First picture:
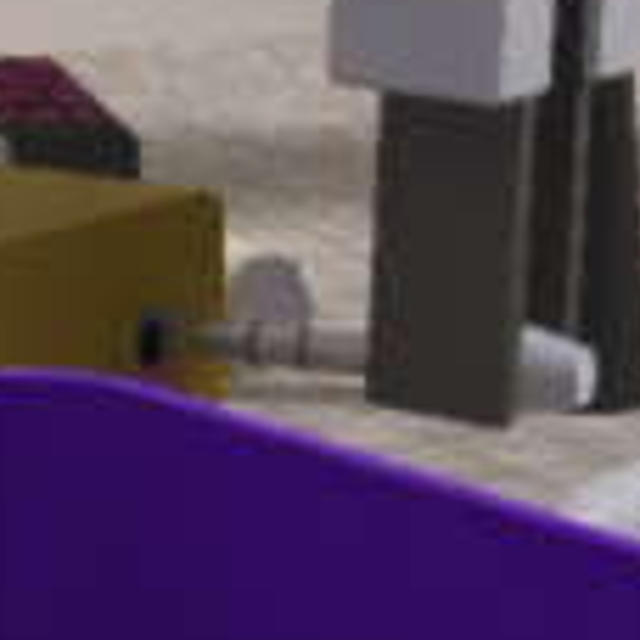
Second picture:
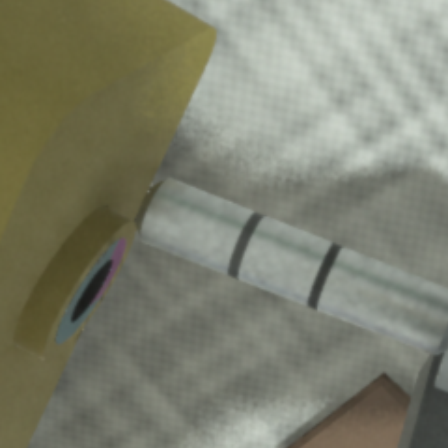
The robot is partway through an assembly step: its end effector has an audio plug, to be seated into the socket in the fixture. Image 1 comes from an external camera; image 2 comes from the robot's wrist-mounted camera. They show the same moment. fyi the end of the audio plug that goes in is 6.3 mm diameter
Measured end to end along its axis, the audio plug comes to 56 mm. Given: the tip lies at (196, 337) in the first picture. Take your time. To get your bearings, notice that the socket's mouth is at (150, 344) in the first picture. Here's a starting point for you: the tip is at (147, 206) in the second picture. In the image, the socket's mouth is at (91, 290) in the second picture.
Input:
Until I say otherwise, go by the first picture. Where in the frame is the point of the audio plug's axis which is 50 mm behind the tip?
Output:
(539, 373)

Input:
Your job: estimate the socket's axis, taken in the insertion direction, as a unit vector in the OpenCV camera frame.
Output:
[-0.77, -0.08, 0.64]

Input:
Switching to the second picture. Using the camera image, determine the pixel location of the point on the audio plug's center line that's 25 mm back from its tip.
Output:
(406, 308)

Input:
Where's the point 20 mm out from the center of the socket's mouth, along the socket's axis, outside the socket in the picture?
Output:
(285, 391)

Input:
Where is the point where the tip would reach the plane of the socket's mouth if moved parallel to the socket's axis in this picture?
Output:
(135, 200)

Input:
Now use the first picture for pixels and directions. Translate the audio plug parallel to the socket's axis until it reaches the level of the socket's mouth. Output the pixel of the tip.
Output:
(189, 336)

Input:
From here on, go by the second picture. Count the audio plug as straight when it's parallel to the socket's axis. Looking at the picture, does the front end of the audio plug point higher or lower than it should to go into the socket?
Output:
lower

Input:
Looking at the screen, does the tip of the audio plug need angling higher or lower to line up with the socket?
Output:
Higher

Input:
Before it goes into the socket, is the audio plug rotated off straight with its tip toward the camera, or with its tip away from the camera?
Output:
It's rotated with its tip away from the camera.

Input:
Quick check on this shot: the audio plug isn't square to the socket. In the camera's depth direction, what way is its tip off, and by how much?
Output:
Away from the camera, 5°

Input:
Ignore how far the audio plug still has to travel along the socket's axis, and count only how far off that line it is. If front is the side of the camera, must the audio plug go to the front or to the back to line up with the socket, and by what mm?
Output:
To the back, 5.0 mm.

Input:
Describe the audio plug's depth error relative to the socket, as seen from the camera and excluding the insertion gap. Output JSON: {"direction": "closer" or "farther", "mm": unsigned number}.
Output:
{"direction": "closer", "mm": 5.0}
